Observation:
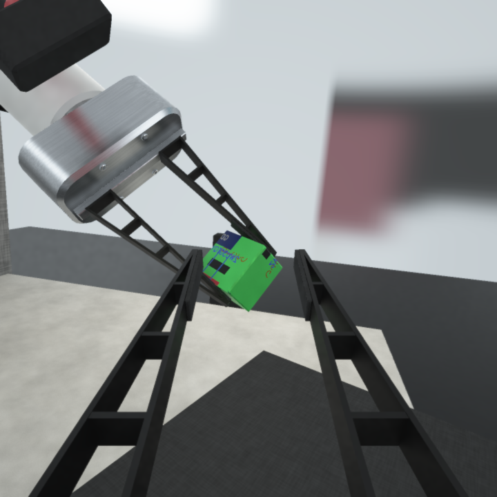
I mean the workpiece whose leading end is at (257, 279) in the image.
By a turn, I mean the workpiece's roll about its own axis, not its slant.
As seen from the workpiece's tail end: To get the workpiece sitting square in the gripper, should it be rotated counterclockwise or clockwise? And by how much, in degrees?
9° counterclockwise
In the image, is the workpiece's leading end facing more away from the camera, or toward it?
Toward
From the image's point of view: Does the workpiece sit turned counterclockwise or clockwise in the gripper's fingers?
Counterclockwise
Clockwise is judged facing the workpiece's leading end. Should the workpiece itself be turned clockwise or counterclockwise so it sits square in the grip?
Clockwise
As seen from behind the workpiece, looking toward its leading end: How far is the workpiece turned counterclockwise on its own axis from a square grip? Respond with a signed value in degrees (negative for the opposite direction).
-9
